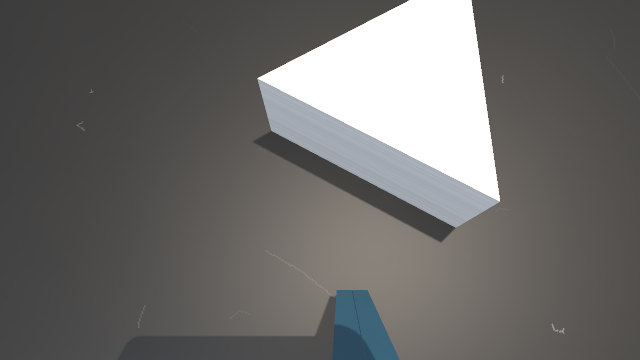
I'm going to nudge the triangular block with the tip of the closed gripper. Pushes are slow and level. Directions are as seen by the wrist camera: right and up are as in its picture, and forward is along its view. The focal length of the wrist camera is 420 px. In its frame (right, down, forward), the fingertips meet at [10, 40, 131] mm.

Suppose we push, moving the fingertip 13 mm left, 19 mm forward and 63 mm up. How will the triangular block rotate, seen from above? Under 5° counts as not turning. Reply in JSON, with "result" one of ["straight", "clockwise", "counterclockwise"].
{"result": "clockwise"}
